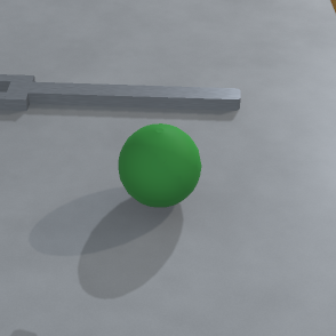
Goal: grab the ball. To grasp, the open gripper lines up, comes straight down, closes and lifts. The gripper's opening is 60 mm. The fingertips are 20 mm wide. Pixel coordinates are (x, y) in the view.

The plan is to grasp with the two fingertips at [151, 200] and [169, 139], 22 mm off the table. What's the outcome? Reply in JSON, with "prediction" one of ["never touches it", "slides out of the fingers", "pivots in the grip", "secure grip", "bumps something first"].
{"prediction": "secure grip"}
